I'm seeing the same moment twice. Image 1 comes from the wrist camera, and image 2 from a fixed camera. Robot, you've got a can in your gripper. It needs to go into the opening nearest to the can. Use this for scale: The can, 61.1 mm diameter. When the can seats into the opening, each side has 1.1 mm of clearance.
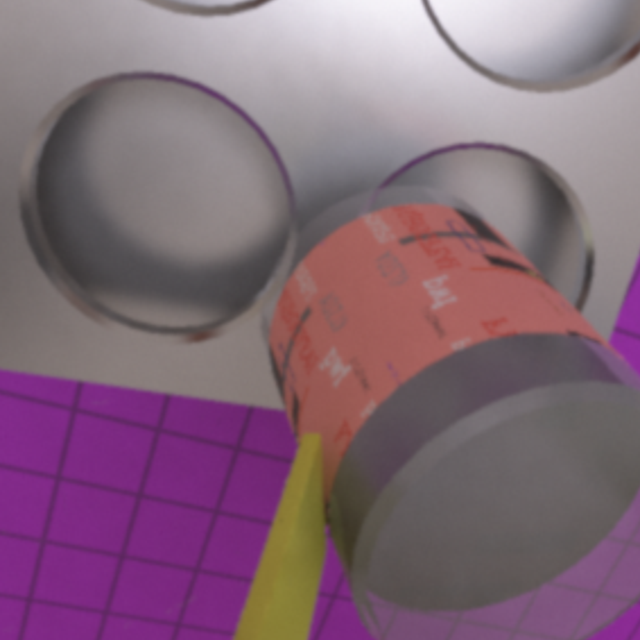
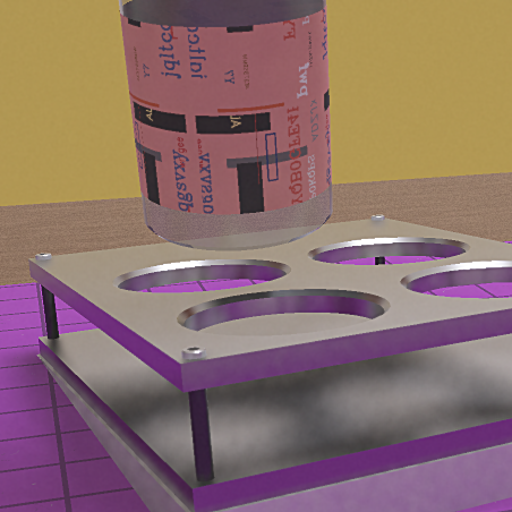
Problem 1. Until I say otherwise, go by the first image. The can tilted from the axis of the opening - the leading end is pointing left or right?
Left

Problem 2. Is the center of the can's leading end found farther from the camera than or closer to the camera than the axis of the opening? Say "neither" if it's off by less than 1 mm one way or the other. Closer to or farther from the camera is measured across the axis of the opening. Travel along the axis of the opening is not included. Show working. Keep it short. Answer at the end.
The first image: leading end at [389, 311], opening at [470, 274]
The second image: leading end at [239, 216], opening at [284, 310]
Let g be the gap along the axis, d the offset away from the first image's camera, and s the offset to the right in the first image
s ≈ -22.1 mm
In the first image it looks -1.3 mm out along the axis: 0.36 g + 0.93 d + 0.12 s = -1.3
In the second image it looks 31.5 mm out along the axis: 0.98 g - 0.17 d - 0.12 s = 31.5
Solving: g = 27.8 mm, d = -9.3 mm
Final answer: Closer

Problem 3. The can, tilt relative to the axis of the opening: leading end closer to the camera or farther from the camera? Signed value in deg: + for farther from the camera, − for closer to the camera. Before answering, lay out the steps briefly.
If it were straight, the can would be seen about 21° from end-on
It's seen about 32° from end-on
Its rear end leans 32 - 21 = 11° farther from the camera, so its leading end points closer to the camera
Final answer: -11
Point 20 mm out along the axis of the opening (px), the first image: [483, 300]
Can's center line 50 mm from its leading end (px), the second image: [228, 63]
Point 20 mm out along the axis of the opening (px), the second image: [280, 247]
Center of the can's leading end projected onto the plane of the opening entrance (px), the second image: [246, 300]
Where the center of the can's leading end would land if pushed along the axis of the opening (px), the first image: [380, 273]
